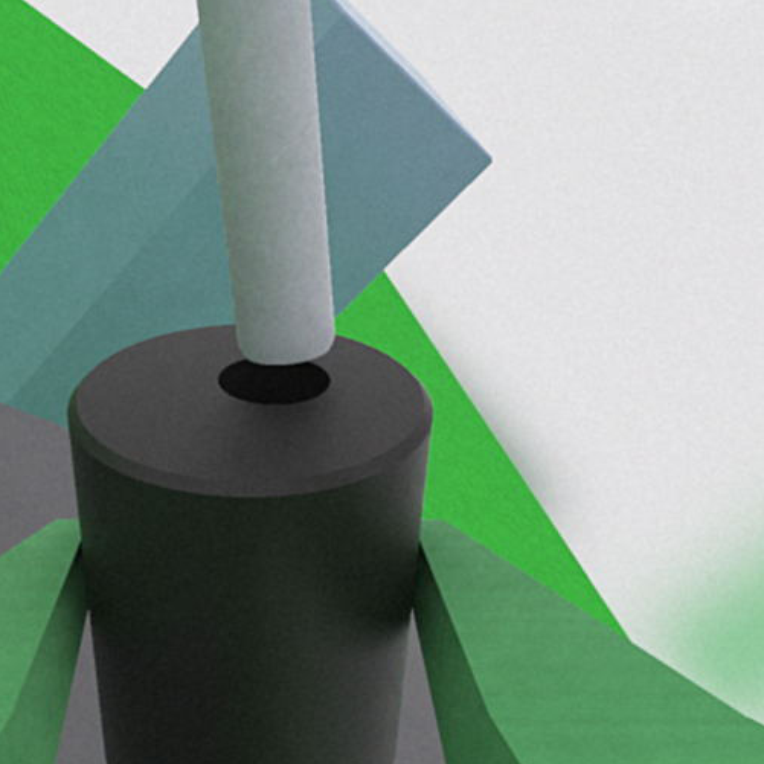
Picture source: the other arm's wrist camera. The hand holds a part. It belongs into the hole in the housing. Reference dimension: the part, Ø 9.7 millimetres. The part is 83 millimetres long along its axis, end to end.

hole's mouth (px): [274, 379]
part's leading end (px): [287, 348]
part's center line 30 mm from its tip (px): [254, 16]
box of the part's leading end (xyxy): [244, 334, 330, 364]
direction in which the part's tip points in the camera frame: [0.11, 0.88, 0.47]
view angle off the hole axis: 64°
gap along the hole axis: 2.3 mm
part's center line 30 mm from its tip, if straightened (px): [294, 17]
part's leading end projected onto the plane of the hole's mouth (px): [286, 369]
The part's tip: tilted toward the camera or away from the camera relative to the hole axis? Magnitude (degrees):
toward, 5°
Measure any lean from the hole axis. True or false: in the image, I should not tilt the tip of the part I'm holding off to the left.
False
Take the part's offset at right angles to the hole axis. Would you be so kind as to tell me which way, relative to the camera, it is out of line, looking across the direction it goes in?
Away from the camera
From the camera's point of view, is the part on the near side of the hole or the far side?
The far side.
